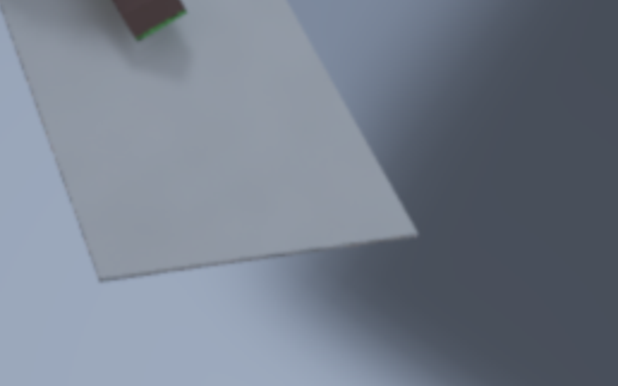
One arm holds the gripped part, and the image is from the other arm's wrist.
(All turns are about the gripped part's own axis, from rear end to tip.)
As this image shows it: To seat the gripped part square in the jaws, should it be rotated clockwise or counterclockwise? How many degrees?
28.0° counterclockwise
